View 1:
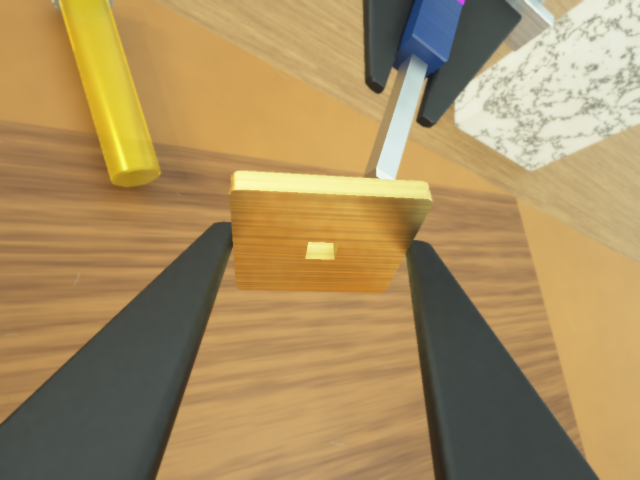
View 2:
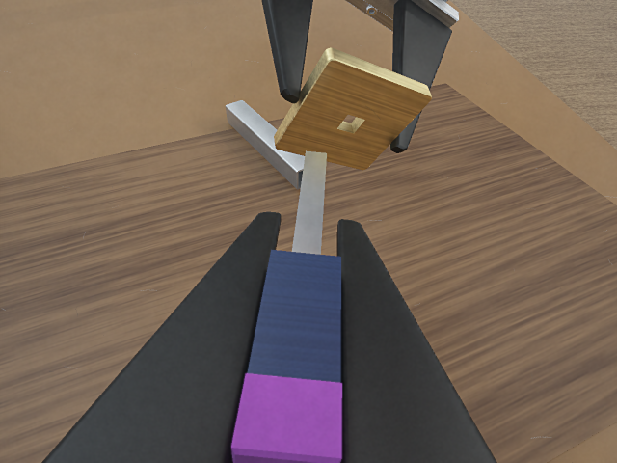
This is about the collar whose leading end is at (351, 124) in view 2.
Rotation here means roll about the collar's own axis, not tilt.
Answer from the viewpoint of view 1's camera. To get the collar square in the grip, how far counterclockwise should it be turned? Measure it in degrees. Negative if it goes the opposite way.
4

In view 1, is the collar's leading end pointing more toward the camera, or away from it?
away

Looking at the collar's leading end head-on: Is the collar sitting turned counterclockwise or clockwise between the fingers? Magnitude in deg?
counterclockwise, 4 deg
